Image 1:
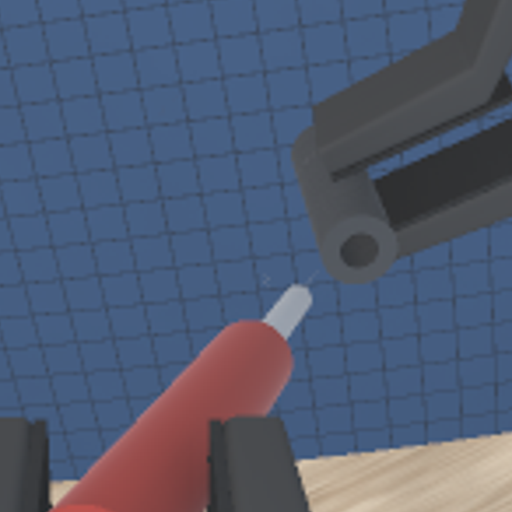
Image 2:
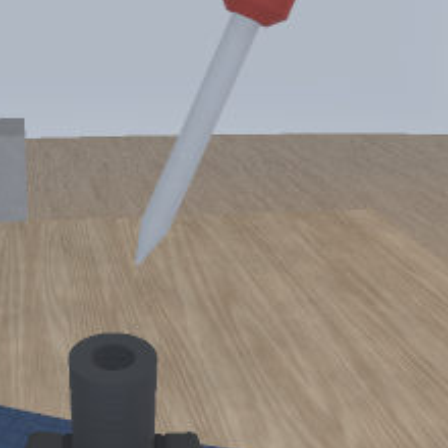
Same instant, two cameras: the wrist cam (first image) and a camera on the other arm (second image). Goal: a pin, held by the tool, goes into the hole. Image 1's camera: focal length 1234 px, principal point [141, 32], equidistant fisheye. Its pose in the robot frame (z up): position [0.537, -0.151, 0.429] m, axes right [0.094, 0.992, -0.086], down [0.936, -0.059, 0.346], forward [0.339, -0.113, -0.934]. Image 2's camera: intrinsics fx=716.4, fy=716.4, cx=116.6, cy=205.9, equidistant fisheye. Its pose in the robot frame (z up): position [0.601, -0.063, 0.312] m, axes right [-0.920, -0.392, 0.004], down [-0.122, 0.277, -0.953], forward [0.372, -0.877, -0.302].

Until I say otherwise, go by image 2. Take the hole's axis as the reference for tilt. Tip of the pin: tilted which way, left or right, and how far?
22° to the left
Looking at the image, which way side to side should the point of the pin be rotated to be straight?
Right
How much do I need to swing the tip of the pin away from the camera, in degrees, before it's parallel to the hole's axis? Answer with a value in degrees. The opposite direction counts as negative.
8
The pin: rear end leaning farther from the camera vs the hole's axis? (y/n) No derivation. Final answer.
yes
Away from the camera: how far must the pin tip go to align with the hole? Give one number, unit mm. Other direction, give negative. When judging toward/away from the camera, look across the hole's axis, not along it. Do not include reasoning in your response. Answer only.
-9
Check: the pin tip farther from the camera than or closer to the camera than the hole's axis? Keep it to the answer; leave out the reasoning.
farther
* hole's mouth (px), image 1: [359, 250]
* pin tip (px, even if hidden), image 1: [304, 290]
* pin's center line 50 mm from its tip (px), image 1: [229, 388]
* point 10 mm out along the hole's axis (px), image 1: [370, 282]
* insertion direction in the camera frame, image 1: [-0.01, -0.30, 0.95]
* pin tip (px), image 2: [137, 264]
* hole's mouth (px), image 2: [112, 357]
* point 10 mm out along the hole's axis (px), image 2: [112, 293]
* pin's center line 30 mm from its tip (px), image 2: [226, 64]
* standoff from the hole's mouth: 9 mm
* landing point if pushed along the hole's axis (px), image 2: [136, 320]
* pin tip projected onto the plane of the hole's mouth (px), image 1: [296, 260]
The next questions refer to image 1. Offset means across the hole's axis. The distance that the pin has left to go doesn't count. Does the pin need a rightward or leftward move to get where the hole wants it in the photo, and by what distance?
Rightward, 10 mm
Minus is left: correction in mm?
10 mm
